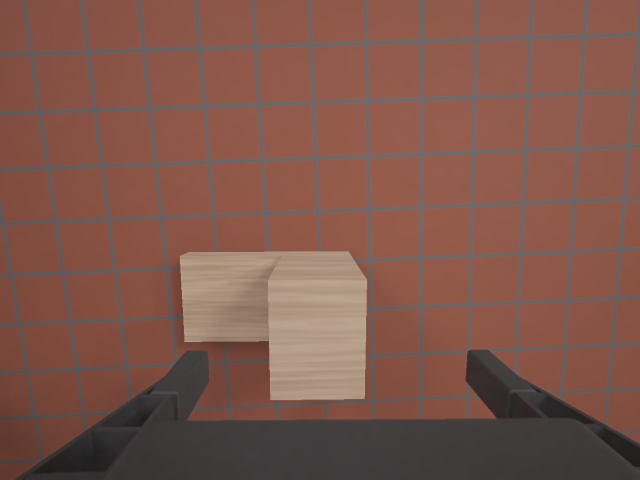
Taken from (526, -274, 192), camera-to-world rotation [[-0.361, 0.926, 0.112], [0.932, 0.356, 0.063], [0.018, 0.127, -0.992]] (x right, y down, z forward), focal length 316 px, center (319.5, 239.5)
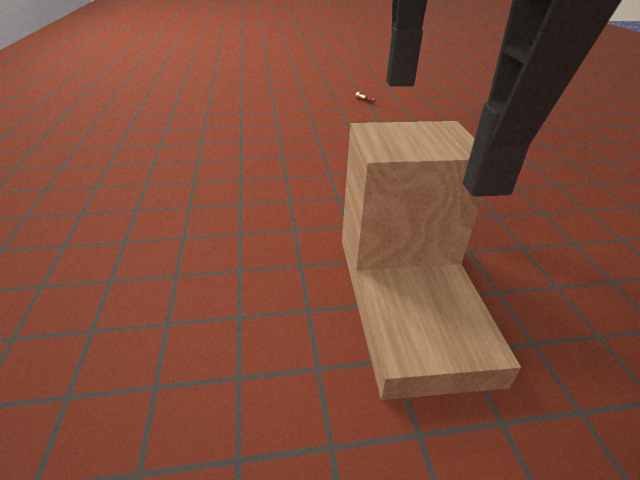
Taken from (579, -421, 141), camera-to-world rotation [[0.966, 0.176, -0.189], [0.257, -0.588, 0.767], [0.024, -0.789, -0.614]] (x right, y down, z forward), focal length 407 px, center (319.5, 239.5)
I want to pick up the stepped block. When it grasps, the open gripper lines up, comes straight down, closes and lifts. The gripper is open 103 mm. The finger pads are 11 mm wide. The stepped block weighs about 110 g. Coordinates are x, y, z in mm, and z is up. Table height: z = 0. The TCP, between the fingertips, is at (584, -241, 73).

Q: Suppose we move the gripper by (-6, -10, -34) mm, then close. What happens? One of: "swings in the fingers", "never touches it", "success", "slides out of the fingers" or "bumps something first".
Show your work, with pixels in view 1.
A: Open fingertips: (215, 314) and (420, 314)
Their height above the table: 39 mm
Way in: clear.
The fingers overlap it by 30 mm from their tips.
Width at the pads: 39 mm
Once gripped, the pads press on it head-on.
Weight: about 110 g
Center of mass: (296, 307), 12 mm horizontally from the middle of where it's gripped
The pads can hold that.
Answer: success

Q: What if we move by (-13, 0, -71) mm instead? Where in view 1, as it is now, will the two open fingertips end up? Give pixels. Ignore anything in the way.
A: (253, 288) and (420, 288)

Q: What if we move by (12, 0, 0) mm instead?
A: (199, 392) and (454, 390)

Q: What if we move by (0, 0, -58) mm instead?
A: (242, 314) and (418, 314)

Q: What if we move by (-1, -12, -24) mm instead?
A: (202, 329) and (419, 329)
